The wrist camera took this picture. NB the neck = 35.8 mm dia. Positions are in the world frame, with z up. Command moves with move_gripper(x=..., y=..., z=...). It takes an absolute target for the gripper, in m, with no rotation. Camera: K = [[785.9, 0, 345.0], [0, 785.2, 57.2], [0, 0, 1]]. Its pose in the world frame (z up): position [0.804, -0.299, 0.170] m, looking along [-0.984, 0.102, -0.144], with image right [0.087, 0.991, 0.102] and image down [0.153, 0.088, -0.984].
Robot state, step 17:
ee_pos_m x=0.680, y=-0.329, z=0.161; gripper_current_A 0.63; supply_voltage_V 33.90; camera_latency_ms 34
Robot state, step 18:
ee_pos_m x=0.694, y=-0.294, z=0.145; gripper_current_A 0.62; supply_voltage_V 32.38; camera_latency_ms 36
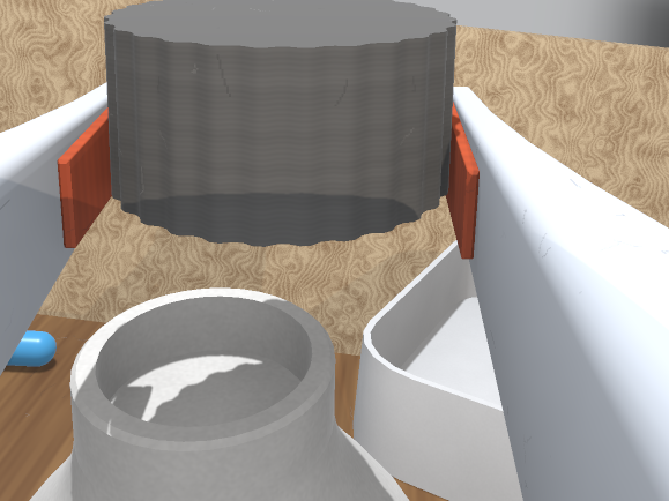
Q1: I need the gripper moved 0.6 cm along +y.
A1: move_gripper(x=0.694, y=-0.288, z=0.145)
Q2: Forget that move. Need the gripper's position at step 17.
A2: x=0.680, y=-0.329, z=0.161
